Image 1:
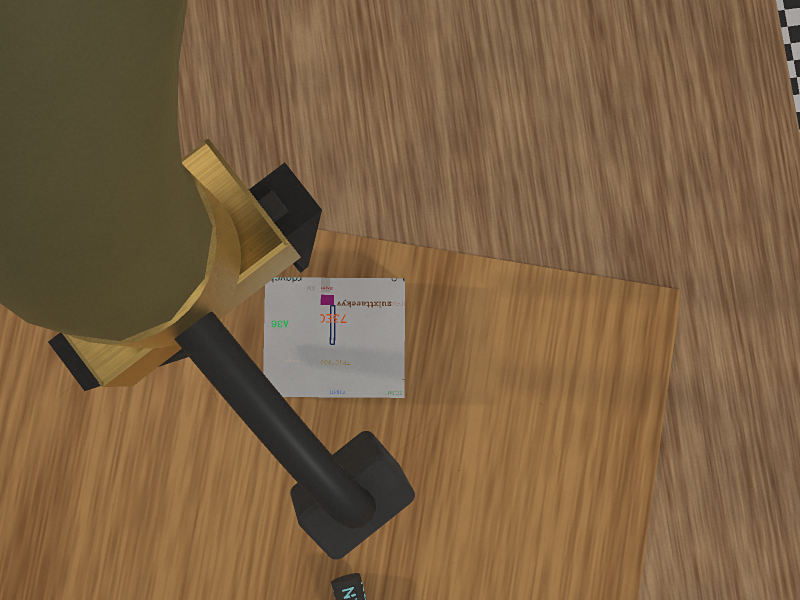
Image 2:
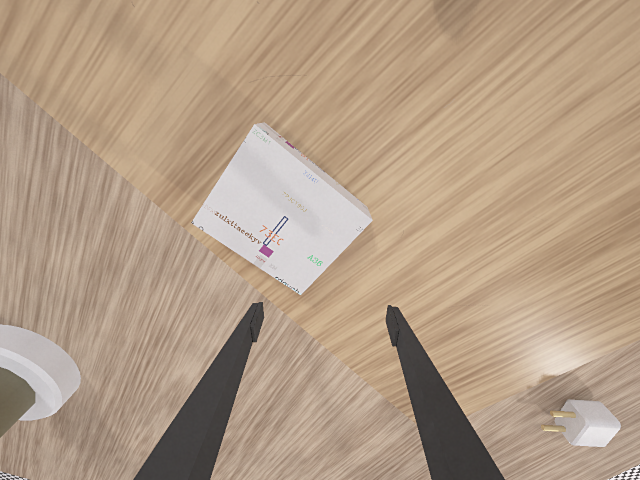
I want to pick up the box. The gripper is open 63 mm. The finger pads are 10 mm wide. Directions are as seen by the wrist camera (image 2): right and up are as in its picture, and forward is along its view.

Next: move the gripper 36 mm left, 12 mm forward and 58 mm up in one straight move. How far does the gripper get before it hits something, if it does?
About 49 mm

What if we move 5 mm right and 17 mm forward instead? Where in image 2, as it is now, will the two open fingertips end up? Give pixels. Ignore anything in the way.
(277, 302) and (387, 305)

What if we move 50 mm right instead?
(361, 309) and (484, 312)

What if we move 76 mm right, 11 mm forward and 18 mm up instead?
(403, 271) and (518, 274)

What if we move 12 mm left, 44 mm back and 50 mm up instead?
(205, 200) and (383, 203)
